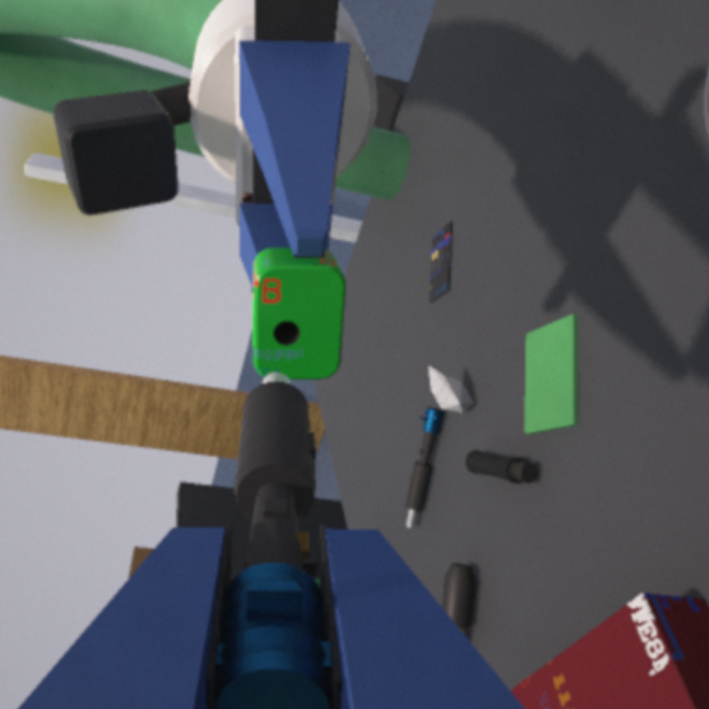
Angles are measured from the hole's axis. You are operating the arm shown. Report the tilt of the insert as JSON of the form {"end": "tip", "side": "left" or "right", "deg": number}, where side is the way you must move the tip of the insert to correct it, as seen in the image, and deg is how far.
{"end": "tip", "side": "left", "deg": 2}

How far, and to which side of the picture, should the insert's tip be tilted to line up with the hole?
2° to the left

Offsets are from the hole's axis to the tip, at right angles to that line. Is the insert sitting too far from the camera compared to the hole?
Yes

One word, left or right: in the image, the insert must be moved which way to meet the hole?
right

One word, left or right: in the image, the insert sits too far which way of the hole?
left

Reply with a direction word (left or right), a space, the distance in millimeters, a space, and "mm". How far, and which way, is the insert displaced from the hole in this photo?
left 3.7 mm

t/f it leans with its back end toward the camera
true
